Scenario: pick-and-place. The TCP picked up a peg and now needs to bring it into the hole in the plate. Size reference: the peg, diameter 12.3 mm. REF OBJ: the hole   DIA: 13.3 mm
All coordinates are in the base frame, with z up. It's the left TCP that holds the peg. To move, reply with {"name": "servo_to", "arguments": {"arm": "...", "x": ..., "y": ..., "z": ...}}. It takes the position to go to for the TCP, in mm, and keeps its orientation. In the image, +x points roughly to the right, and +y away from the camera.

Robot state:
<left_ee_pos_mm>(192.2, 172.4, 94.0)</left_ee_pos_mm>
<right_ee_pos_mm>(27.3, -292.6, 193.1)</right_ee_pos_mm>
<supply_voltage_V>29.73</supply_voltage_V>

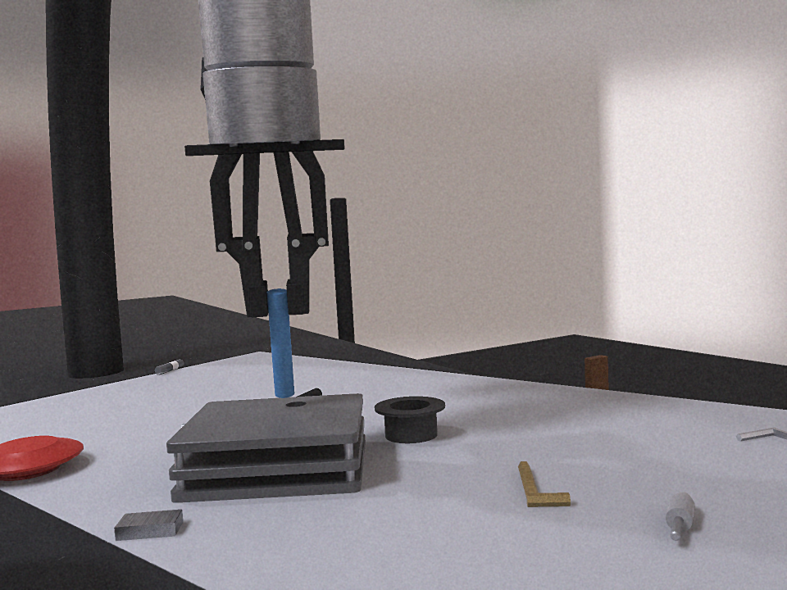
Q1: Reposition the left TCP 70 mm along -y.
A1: {"name": "servo_to", "arguments": {"arm": "left", "x": 192.2, "y": 102.4, "z": 94.0}}
